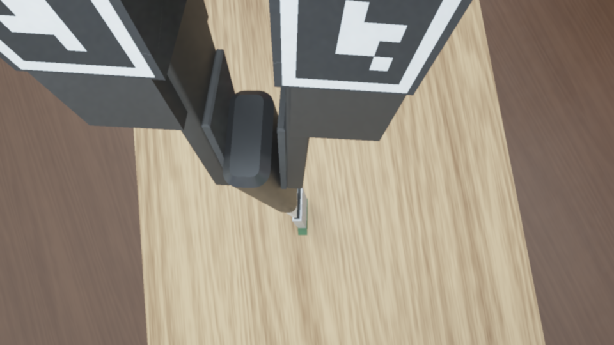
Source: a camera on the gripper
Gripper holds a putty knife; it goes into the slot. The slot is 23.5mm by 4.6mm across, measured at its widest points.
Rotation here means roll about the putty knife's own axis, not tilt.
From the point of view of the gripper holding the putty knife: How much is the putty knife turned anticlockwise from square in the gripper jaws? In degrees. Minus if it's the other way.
+0.5
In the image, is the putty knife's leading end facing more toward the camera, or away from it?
Away
